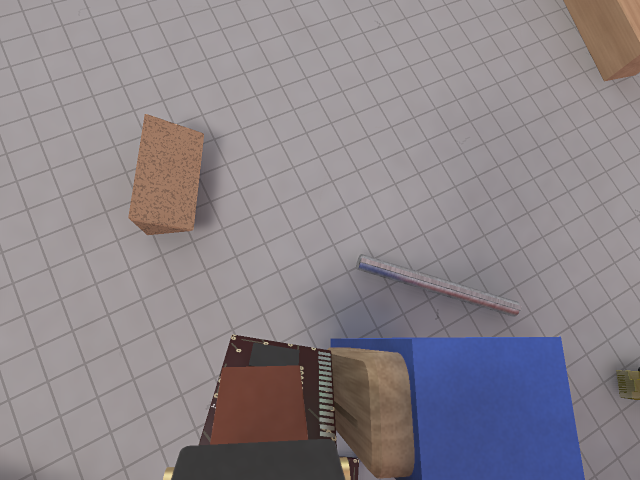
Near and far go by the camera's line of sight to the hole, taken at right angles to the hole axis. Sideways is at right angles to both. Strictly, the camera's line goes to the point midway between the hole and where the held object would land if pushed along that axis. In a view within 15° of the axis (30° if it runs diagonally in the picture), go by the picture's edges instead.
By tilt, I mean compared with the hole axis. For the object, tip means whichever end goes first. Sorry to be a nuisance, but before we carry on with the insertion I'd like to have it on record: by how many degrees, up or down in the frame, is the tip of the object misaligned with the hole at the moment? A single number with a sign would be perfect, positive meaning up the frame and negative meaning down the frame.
-10°
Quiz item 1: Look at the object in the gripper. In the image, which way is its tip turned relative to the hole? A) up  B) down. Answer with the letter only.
B
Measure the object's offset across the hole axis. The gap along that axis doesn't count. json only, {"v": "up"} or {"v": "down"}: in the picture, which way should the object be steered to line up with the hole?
{"v": "up"}
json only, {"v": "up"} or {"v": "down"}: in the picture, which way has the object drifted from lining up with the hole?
{"v": "down"}
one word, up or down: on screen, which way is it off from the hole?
down
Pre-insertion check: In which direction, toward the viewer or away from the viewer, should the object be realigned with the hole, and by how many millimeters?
Away from the viewer, 7.8 mm
